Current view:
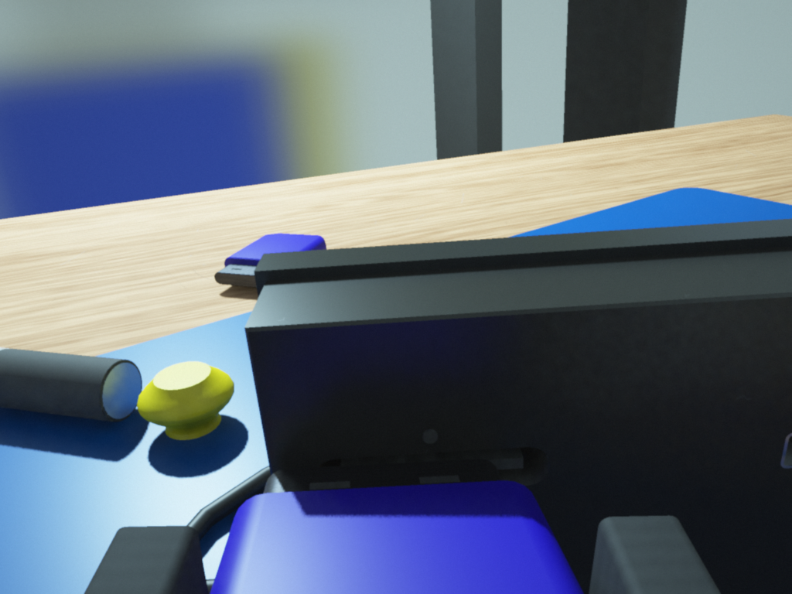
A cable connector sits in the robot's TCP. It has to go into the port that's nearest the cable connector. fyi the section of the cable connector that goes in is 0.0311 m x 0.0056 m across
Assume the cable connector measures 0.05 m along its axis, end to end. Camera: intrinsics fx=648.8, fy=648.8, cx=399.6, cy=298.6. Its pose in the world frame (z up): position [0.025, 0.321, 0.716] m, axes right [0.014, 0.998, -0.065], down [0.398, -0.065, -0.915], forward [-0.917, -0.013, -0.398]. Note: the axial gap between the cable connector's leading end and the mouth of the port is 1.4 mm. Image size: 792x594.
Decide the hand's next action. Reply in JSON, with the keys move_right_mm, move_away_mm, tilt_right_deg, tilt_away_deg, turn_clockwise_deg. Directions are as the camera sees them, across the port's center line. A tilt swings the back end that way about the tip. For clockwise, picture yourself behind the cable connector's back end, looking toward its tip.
{"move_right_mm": 6.6, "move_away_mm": -0.2, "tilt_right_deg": -4, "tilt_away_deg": 10, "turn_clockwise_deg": -3}

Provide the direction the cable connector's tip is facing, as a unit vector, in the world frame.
[-0.98, -0.07, -0.17]

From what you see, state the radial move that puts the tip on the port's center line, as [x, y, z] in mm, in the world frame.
[0.0, 6.6, 0.0]

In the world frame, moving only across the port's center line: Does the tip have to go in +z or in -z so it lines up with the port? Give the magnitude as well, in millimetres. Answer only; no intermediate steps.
0 mm

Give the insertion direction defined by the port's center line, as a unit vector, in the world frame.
[-1.00, 0.00, 0.00]

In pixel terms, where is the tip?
(383, 482)

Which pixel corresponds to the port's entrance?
(432, 472)

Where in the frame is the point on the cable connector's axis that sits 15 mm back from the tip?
(389, 550)

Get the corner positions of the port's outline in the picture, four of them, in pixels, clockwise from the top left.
(314, 460), (548, 445), (547, 484), (319, 498)

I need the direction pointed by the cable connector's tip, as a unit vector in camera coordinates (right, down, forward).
[-0.07, -0.23, 0.97]

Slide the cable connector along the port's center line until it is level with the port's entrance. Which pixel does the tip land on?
(383, 475)
